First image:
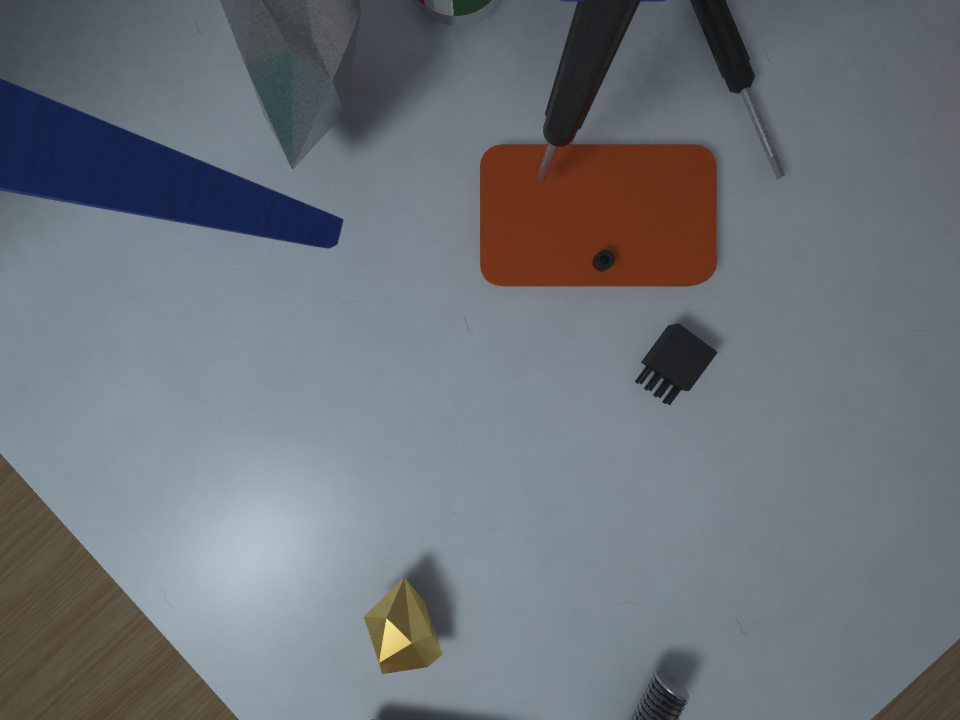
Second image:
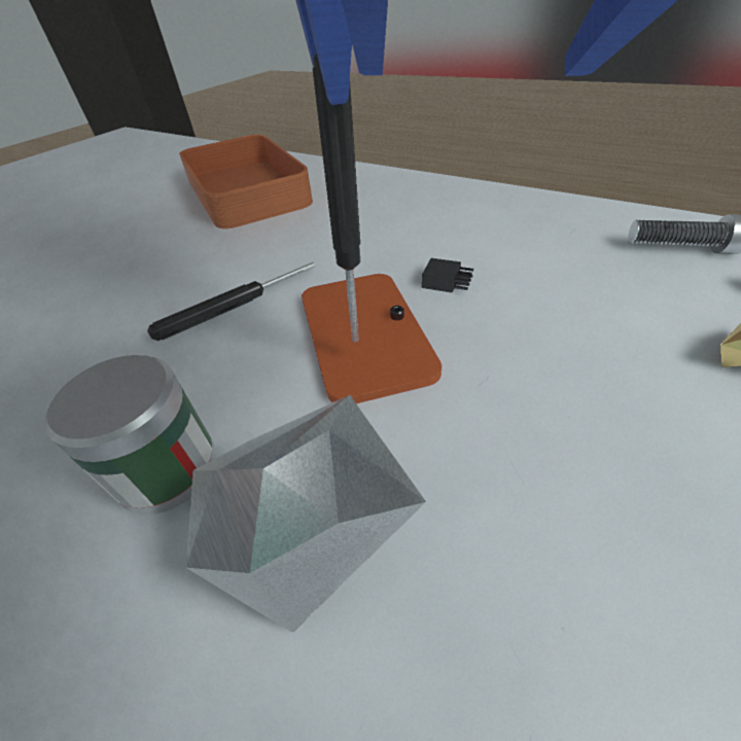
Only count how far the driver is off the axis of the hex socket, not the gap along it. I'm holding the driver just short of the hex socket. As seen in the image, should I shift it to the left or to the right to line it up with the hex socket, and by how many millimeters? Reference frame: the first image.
To the right, 28.6 mm
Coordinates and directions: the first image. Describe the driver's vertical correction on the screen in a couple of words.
Move it down
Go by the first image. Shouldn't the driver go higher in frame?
No
